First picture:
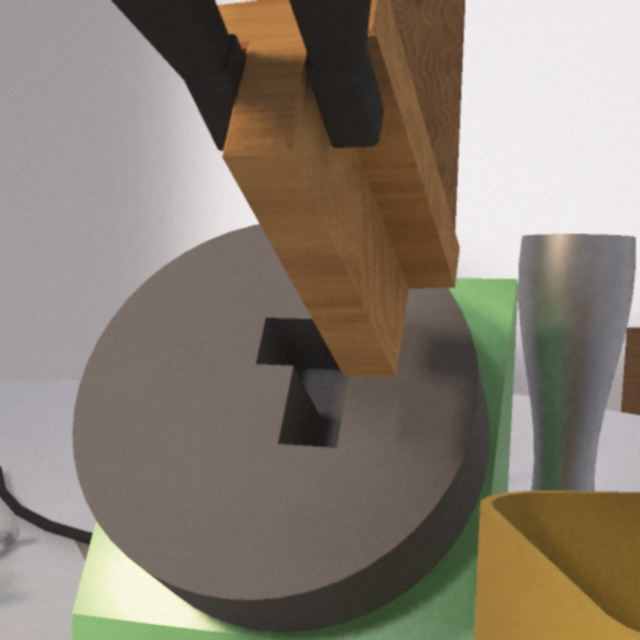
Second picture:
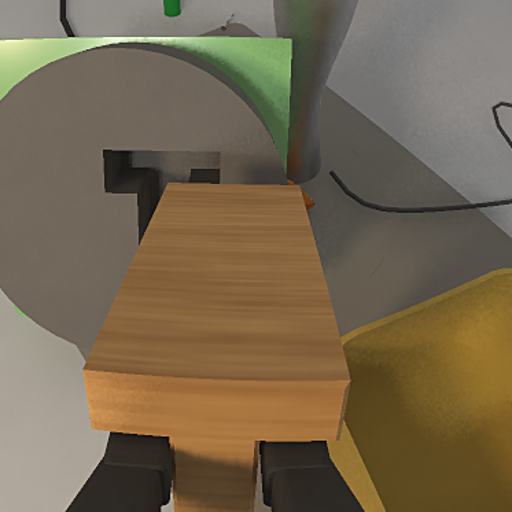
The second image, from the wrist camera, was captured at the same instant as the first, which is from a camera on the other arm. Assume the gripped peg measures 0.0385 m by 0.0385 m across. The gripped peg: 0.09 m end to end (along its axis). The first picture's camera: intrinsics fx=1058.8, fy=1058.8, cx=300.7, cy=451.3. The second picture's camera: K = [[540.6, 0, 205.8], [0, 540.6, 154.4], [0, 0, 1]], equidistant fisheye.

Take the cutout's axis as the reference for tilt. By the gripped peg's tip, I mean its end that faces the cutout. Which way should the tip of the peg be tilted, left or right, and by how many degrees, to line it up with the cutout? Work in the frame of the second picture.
Left, 3 degrees
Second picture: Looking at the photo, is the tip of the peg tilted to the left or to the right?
To the right.
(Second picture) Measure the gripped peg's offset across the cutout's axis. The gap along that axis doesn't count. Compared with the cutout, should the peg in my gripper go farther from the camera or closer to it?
It should go farther from the camera.
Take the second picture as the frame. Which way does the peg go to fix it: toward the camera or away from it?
Away from the camera, 6 mm.
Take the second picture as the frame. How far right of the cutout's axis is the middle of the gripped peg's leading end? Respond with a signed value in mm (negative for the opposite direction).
25
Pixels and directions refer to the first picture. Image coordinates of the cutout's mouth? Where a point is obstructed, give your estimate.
(319, 381)
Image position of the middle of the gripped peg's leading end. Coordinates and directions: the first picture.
(380, 313)
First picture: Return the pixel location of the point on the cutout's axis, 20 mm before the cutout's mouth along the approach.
(302, 349)
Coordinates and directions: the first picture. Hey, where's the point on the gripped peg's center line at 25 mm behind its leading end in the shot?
(357, 260)
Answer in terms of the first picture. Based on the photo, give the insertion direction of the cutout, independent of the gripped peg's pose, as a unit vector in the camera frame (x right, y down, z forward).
[0.25, 0.39, 0.89]
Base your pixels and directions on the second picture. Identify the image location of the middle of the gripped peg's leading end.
(232, 243)
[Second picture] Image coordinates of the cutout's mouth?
(161, 206)
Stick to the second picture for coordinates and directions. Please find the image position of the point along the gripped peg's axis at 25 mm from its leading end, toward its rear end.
(229, 282)
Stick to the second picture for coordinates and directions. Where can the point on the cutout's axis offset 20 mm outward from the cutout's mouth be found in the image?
(155, 227)
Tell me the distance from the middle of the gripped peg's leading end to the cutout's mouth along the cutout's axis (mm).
37
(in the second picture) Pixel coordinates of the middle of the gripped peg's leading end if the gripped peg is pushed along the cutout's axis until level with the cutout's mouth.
(230, 201)
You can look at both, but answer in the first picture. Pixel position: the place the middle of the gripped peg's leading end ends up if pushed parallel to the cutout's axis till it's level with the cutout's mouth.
(403, 377)
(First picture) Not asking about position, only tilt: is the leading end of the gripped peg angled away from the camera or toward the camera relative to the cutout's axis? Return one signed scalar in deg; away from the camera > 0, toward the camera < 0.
-1
